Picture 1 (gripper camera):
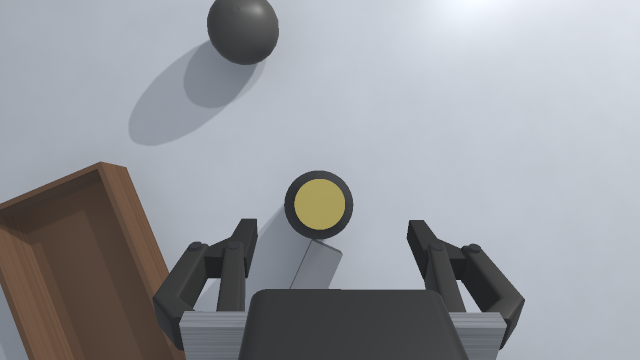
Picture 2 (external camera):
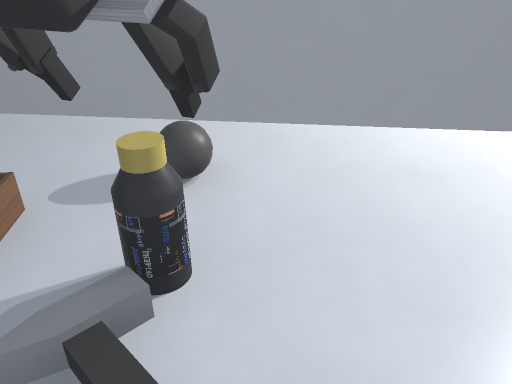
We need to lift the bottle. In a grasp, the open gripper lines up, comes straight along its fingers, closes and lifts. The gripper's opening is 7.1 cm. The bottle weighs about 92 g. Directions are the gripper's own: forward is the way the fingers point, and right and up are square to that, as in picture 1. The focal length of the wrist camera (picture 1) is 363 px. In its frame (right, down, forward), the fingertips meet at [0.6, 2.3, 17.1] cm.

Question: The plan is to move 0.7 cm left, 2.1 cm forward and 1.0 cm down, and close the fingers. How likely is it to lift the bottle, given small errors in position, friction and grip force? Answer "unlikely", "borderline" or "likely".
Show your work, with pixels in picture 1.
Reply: Open fingertips: [250, 222] and [382, 223]
Their height above the table: 10.7 cm
Way in: clear.
Between the pads: nothing. They close 0.3 cm short of it.
Answer: unlikely

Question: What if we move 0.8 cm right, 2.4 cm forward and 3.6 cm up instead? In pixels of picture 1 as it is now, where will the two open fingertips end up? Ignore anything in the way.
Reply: [276, 139] and [421, 141]

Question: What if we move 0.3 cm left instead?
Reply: [252, 228] and [402, 229]

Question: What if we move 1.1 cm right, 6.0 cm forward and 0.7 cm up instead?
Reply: [288, 164] and [403, 166]

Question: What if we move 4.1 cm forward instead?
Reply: [267, 189] and [391, 190]

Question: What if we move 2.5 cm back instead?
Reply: [248, 261] and [421, 262]

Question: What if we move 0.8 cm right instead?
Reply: [274, 228] and [424, 229]

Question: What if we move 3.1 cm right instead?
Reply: [324, 228] and [473, 230]
